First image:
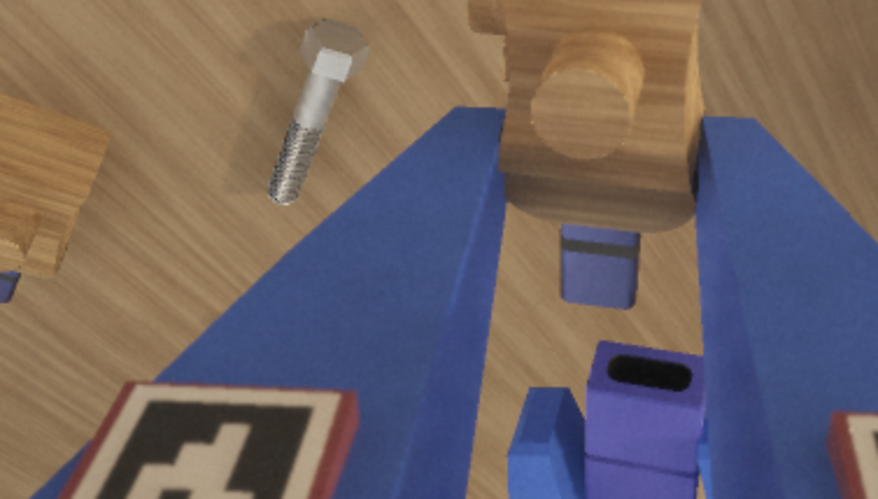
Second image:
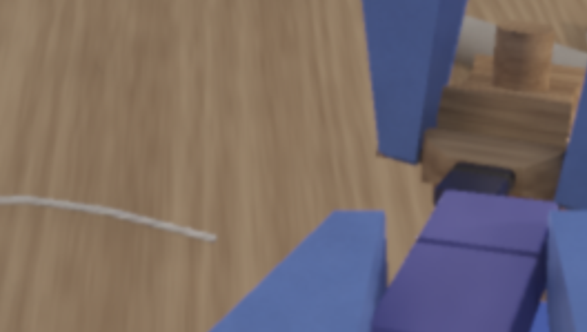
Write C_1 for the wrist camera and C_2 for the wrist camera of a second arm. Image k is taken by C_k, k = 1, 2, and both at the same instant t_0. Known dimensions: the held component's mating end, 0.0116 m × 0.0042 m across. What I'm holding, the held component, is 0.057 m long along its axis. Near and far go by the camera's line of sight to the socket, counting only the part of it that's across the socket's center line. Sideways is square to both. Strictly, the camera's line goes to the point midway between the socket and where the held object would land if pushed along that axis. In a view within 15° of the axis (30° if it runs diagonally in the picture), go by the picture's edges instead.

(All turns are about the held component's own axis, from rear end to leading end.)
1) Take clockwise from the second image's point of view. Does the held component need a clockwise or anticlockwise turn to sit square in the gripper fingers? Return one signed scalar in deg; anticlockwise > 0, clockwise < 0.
-8
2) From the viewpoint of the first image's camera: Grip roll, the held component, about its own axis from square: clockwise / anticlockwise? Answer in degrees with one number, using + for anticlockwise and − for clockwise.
-8
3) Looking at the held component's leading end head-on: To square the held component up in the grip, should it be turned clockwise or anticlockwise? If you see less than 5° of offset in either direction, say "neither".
Clockwise
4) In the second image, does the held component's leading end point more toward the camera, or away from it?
Toward
